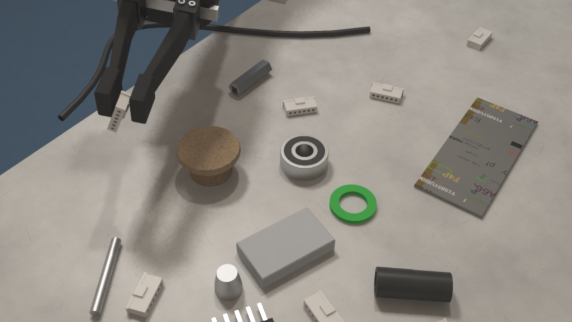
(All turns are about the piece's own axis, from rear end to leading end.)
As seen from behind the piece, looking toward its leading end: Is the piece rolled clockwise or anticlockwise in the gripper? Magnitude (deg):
18° anticlockwise
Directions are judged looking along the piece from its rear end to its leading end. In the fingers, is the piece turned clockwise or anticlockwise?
Anticlockwise
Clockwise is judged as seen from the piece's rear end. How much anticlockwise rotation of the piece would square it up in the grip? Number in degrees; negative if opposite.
-18
